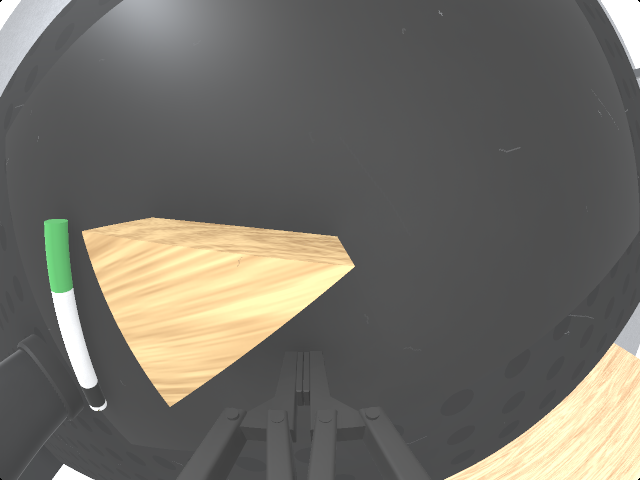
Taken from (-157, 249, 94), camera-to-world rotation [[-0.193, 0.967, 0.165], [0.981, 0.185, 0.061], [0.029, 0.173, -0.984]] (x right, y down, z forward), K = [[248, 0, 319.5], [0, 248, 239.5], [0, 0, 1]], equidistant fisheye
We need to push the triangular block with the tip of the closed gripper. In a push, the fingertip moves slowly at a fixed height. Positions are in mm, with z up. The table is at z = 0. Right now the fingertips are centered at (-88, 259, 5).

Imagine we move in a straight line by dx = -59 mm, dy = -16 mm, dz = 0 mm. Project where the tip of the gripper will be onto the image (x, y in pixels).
(289, 218)

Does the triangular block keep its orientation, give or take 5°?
No.
